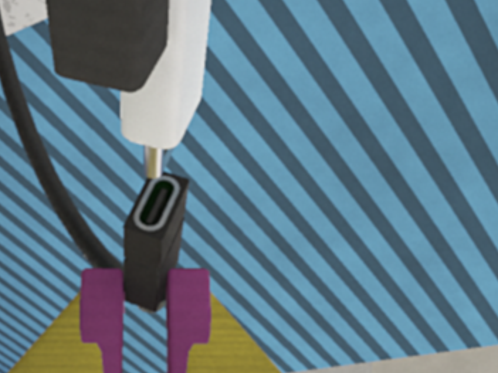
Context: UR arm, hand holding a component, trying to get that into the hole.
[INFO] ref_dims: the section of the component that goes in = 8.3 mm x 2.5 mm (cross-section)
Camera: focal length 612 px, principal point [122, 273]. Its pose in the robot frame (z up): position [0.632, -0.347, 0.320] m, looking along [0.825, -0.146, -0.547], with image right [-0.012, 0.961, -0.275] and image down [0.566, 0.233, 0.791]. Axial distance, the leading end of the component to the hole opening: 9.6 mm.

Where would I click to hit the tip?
[160, 158]

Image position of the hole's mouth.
[157, 202]

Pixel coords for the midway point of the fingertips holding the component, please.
[148, 3]

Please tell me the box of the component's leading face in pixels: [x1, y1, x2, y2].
[143, 138, 175, 179]

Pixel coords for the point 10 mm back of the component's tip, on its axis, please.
[162, 96]

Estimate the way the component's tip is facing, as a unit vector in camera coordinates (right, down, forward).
[0.02, 0.59, 0.81]

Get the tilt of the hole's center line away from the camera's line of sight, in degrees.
37 deg

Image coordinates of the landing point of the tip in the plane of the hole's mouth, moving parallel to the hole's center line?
[157, 202]

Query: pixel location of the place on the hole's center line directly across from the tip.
[160, 158]

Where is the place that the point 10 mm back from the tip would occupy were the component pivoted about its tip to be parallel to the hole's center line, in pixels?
[163, 102]

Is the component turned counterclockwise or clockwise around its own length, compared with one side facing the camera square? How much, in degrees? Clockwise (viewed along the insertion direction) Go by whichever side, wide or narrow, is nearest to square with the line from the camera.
clockwise, 17 deg

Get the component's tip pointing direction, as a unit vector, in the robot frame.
[1.00, 0.04, 0.02]

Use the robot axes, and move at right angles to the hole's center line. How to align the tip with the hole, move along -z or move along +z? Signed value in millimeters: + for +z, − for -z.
0

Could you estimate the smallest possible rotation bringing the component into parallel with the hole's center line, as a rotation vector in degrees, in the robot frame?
[0, 5, -2]

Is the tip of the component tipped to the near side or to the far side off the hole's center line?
near side

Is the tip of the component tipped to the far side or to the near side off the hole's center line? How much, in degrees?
near side, 6 deg

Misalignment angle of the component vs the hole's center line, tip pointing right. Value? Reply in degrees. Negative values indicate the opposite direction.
1

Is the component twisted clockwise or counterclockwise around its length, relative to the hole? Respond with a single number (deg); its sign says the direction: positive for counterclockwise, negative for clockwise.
1

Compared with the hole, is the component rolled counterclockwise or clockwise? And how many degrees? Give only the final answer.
counterclockwise, 1 deg
